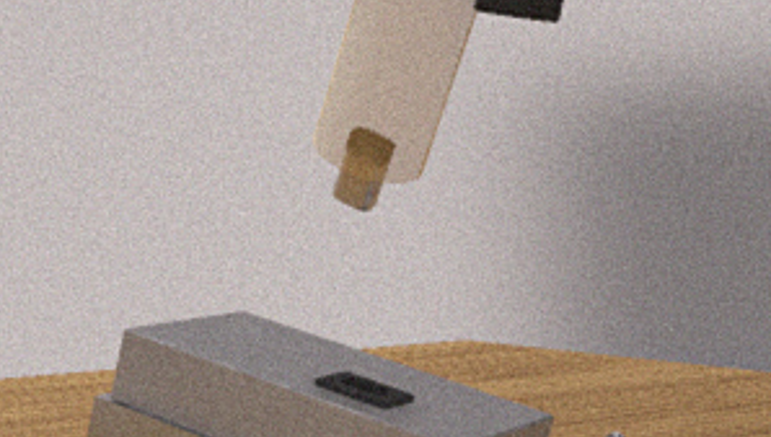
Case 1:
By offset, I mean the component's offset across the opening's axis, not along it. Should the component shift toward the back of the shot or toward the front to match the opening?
Toward the front
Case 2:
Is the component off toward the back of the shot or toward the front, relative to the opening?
Toward the back
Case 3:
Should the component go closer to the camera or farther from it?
Closer
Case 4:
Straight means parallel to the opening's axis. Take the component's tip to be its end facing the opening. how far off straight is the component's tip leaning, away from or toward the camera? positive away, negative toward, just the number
+20°
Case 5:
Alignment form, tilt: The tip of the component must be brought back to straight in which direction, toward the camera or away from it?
The tip must be brought back 20° toward the camera.
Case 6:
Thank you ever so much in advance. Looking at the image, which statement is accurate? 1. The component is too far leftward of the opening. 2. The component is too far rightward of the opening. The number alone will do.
1
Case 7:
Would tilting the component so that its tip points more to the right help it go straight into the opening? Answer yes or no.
yes
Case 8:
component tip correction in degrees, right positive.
5
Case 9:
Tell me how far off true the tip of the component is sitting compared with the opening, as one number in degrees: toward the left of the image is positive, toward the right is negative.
5°
